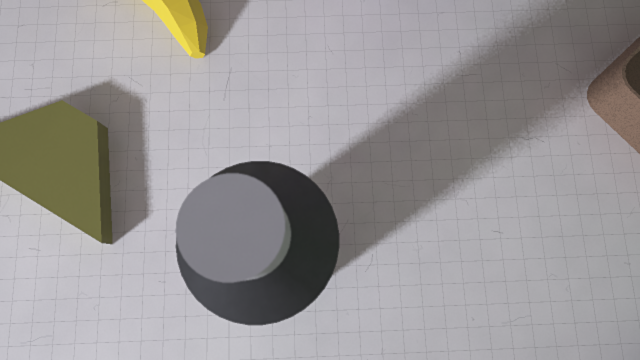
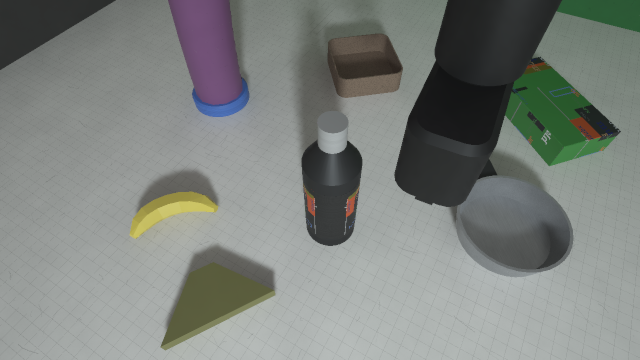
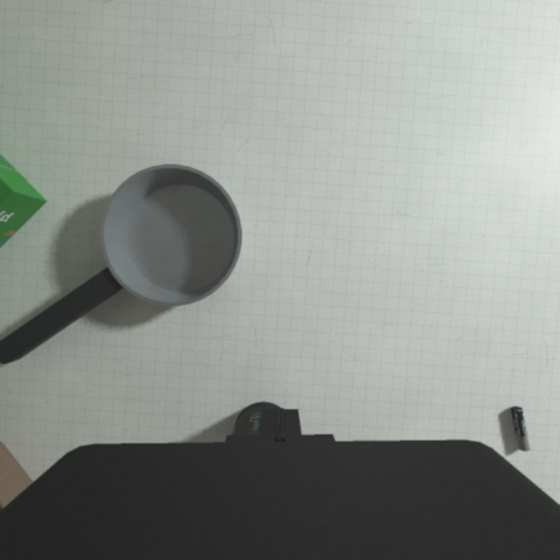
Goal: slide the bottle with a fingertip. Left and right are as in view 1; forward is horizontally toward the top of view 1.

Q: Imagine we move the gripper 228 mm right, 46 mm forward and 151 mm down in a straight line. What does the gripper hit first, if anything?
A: Nothing
